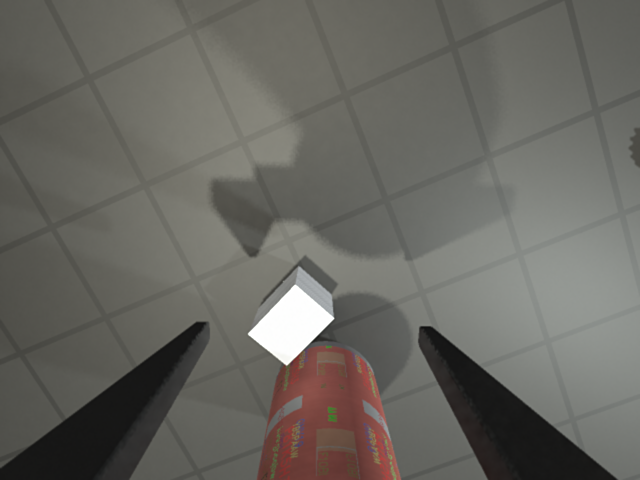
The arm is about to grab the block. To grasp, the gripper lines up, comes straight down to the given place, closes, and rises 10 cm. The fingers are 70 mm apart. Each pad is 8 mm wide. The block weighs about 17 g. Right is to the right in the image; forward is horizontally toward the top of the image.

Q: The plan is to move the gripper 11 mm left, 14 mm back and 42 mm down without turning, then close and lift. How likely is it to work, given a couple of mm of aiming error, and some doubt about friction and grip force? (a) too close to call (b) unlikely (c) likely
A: c
